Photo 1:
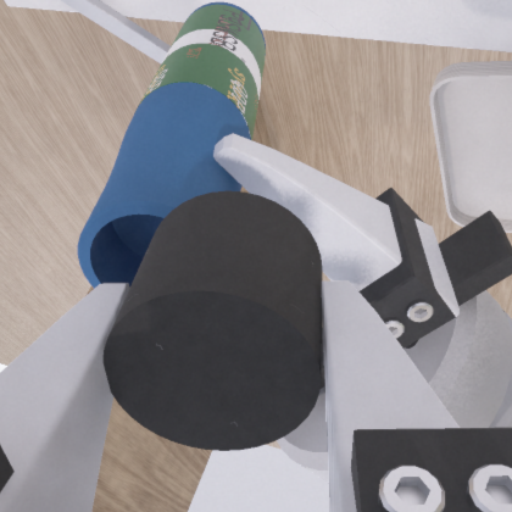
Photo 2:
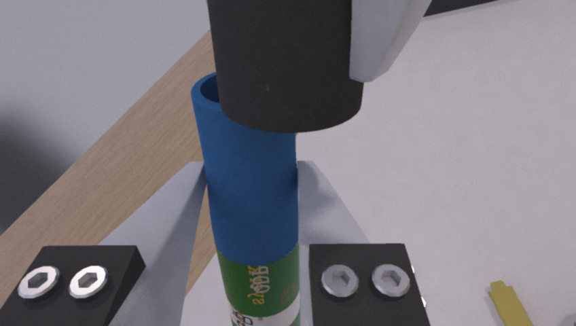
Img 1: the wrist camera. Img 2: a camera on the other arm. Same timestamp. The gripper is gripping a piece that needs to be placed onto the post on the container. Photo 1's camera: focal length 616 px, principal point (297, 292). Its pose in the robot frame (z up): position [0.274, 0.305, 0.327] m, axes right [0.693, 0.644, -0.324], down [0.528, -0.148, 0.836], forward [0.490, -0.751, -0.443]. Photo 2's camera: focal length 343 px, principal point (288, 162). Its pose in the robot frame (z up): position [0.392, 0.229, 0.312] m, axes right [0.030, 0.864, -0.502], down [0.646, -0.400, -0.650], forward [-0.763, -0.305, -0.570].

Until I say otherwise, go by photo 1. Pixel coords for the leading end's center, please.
(236, 268)

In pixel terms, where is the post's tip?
(149, 264)

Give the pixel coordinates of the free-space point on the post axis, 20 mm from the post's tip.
(125, 335)

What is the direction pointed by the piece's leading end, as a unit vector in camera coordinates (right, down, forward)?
[0.04, -0.58, 0.81]

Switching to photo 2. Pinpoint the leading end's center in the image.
(290, 100)

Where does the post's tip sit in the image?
(243, 85)

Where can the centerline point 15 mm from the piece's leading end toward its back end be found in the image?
(290, 33)

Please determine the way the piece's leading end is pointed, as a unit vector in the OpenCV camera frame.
[0.01, 0.83, 0.55]

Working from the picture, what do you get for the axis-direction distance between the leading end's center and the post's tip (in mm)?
1.0 mm

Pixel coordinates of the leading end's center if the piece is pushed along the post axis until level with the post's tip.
(290, 104)

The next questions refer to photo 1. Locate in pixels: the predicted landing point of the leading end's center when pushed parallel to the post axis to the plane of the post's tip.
(236, 265)

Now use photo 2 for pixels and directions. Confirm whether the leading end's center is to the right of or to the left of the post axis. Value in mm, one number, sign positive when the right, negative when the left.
11.5

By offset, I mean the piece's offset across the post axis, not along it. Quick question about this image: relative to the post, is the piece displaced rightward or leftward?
It's displaced rightward.

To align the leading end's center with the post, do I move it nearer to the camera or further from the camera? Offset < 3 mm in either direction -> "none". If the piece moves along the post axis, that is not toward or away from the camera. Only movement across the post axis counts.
Further

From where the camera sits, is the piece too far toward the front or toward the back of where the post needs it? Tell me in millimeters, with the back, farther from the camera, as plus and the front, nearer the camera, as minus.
-12.1 mm

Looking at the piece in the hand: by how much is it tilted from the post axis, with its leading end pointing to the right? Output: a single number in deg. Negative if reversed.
-1

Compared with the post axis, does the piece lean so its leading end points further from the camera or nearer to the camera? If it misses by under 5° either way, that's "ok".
ok

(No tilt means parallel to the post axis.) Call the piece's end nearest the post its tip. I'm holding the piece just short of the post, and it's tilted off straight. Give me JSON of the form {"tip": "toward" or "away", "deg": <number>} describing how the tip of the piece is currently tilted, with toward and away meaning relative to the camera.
{"tip": "toward", "deg": 3}

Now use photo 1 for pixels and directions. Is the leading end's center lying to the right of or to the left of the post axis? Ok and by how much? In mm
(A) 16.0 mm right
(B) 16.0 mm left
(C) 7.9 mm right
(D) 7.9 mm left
A

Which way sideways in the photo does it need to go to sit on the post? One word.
left

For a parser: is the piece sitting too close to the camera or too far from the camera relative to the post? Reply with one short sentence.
It is too close to the camera.

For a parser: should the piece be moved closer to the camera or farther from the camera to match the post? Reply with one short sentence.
It should be moved farther from the camera.
